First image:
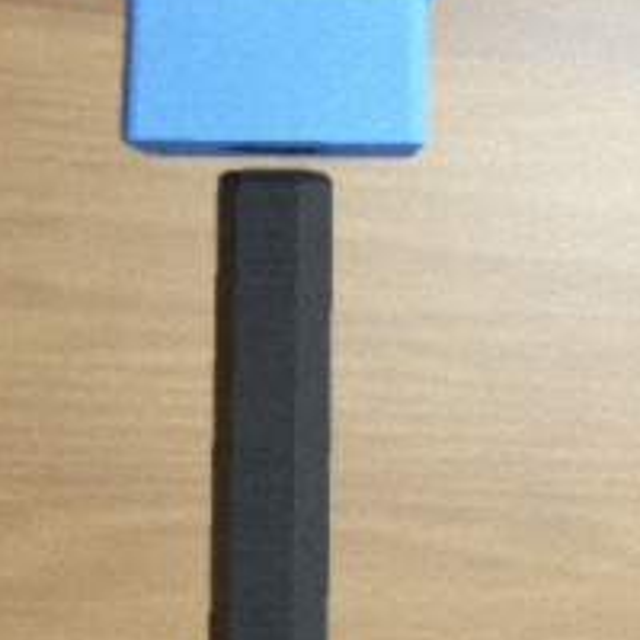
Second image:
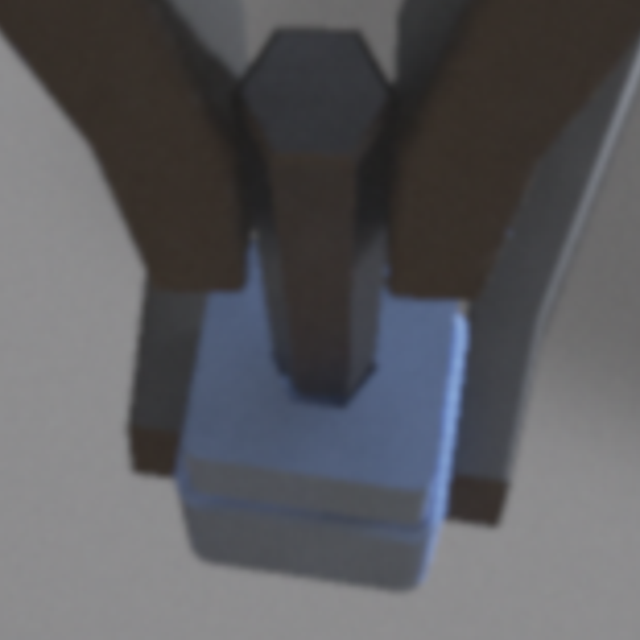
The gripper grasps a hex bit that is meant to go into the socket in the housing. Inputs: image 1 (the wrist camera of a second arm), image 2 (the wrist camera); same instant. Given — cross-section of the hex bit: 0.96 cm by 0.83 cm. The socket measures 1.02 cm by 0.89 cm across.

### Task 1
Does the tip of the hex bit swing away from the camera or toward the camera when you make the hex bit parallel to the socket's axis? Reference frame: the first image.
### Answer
Away

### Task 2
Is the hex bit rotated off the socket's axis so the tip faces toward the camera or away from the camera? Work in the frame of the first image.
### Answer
Toward
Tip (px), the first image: [275, 171]
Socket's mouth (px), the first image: [275, 150]
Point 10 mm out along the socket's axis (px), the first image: [273, 275]
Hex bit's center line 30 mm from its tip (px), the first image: [269, 552]
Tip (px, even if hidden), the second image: [324, 352]
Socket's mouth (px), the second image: [324, 360]
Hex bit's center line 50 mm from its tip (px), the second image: [318, 195]
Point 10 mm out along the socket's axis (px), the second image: [325, 323]
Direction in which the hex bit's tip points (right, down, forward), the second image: [0.01, 0.28, 0.96]
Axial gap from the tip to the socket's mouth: 1.7 mm
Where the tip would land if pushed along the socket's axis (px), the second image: [324, 359]
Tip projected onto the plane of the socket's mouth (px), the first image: [275, 149]

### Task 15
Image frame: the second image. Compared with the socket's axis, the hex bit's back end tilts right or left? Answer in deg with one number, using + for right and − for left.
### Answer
-1
